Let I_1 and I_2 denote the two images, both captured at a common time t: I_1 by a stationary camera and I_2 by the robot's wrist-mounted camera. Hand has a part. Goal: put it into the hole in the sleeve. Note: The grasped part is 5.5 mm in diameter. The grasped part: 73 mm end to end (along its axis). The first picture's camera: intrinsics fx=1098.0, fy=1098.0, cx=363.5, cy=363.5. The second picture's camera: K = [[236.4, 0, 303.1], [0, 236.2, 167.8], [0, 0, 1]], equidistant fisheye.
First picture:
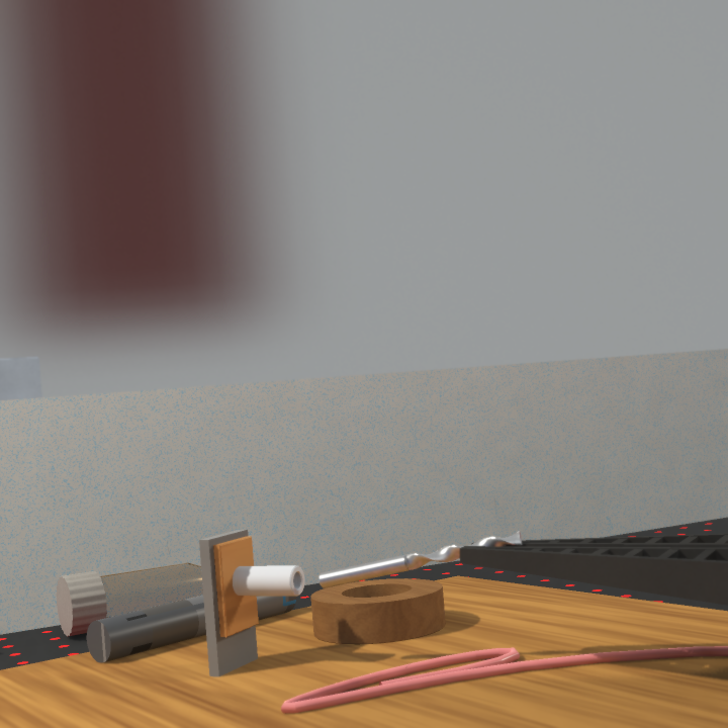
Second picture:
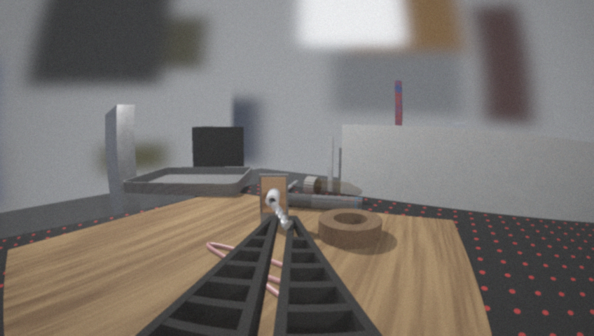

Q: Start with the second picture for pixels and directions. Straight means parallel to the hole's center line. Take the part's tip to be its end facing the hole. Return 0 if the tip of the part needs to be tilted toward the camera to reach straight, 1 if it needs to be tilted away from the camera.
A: 0
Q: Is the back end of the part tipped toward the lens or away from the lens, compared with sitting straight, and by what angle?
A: Toward the lens, 11°
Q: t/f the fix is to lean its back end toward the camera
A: false
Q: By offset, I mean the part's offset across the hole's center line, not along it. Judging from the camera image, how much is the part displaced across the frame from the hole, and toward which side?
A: 2.4 mm toward the right
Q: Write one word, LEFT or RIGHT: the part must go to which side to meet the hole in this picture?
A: LEFT
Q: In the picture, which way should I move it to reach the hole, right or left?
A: left
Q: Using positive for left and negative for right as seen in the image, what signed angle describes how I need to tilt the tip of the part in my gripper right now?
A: -6°
